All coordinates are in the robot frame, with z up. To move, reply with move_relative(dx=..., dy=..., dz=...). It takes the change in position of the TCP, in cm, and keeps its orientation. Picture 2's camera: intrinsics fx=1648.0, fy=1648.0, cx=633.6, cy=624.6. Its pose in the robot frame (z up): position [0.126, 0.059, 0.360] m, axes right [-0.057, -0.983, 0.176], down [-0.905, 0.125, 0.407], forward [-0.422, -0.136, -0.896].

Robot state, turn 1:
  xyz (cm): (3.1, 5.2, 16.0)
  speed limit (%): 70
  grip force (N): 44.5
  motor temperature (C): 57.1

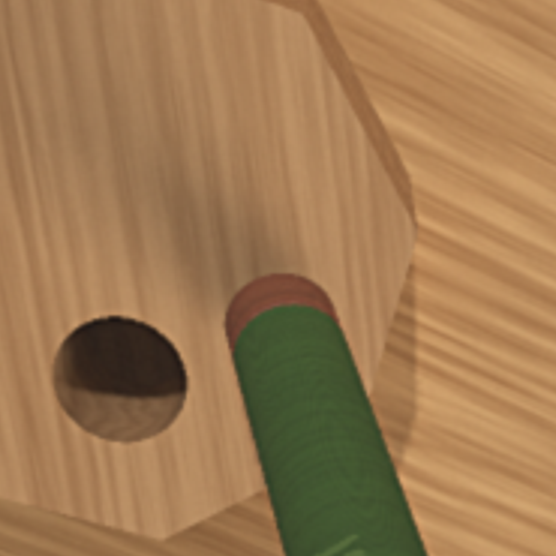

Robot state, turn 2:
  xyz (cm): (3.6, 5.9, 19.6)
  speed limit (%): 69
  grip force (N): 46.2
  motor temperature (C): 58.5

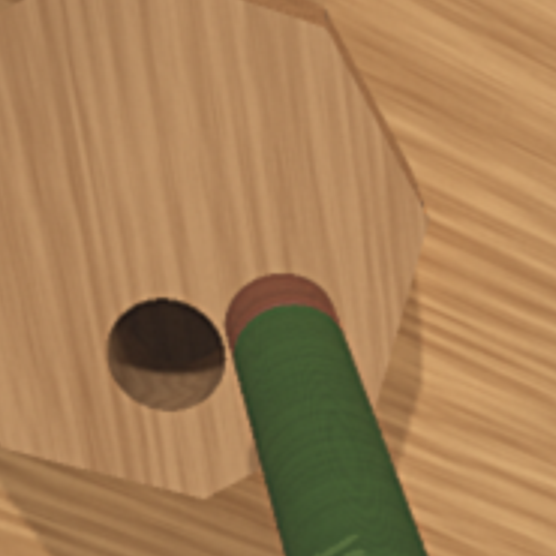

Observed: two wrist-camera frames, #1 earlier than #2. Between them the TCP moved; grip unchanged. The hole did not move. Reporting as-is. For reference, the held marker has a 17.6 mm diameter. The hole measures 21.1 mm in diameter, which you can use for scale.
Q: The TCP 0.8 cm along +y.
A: move_relative(dx=0.0, dy=0.8, dz=0.0)
